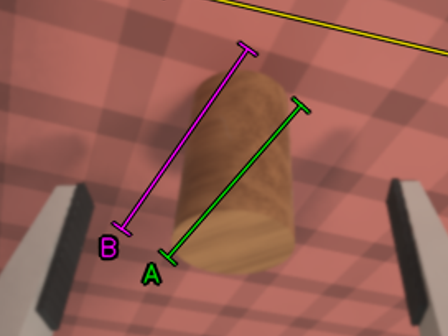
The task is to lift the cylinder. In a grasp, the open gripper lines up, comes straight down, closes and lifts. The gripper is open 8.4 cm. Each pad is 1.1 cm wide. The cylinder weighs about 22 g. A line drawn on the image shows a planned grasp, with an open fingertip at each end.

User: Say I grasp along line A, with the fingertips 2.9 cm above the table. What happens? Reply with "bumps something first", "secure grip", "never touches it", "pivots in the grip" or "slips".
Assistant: secure grip
